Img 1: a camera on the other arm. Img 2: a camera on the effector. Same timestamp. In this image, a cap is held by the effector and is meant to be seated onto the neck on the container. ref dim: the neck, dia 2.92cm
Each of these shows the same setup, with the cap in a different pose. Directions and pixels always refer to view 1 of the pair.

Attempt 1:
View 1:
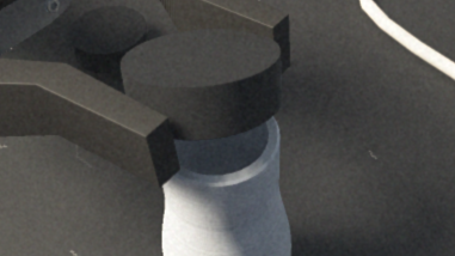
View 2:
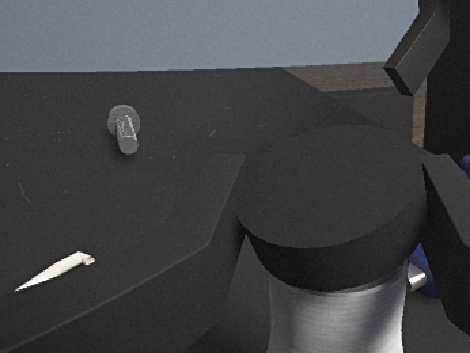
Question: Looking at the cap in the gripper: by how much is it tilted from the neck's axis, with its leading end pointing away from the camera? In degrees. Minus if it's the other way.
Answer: -20
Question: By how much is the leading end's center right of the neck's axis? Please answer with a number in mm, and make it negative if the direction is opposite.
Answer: -1.8
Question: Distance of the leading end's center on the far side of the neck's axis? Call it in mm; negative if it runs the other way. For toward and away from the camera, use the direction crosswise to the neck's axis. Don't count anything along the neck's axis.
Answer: +1.7

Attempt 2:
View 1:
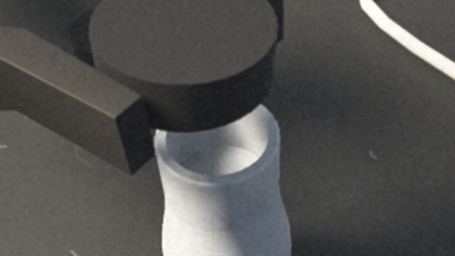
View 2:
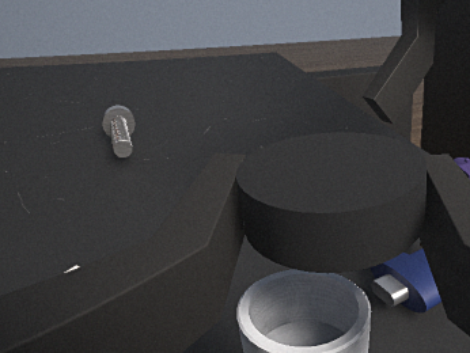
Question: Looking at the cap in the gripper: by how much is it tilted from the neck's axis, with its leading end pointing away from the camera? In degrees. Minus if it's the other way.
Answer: -1
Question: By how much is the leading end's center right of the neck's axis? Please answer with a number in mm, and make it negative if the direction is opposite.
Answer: -4.8
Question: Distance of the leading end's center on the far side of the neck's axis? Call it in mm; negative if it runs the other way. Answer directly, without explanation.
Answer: -4.6
